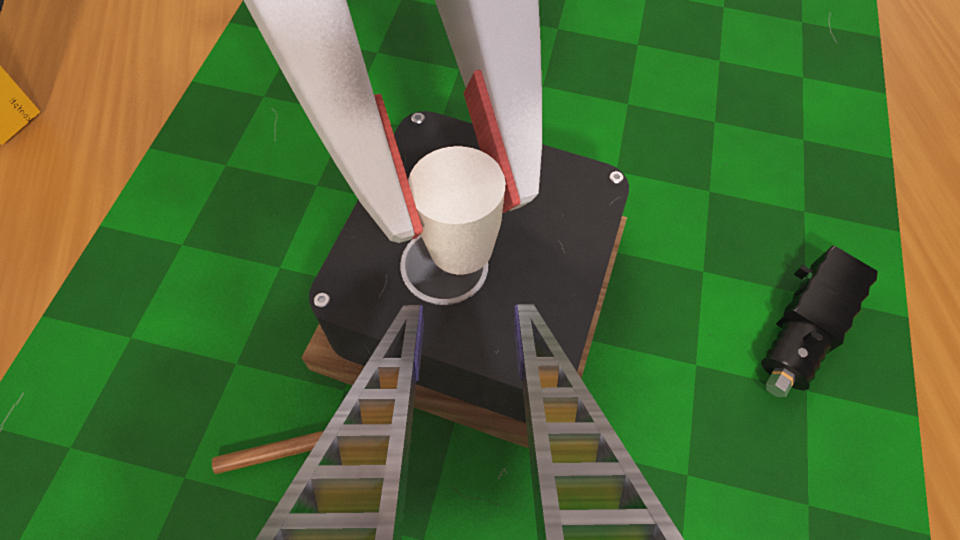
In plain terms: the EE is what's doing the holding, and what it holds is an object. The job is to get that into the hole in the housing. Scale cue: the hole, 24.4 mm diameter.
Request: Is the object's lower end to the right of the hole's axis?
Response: Yes
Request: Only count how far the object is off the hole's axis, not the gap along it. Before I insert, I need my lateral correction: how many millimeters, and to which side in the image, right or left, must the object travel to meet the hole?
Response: 5 mm, left
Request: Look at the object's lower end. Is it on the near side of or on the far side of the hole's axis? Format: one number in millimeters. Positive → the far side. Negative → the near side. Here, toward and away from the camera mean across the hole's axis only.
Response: 2
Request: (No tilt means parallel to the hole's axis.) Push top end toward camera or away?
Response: toward
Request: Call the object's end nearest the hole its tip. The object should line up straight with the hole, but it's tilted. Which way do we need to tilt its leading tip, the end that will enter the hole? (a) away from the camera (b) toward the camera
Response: a
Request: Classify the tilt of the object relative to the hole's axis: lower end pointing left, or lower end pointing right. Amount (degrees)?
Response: Right, 2.6°
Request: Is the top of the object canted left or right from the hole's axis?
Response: Left
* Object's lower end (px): (461, 247)
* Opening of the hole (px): (444, 263)
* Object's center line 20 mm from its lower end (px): (458, 207)
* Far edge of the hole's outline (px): (444, 230)
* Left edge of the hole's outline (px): (405, 264)
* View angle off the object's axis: 32.6°
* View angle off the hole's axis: 29.2°
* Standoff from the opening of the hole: 7 mm
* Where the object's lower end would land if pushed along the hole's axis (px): (461, 259)
